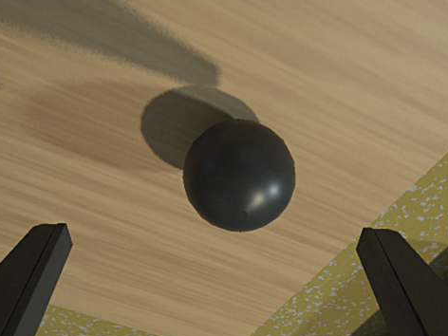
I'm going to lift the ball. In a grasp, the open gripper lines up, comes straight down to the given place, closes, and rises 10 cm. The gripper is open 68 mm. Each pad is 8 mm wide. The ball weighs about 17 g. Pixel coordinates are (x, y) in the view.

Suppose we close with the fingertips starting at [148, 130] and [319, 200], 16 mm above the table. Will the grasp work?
Yes
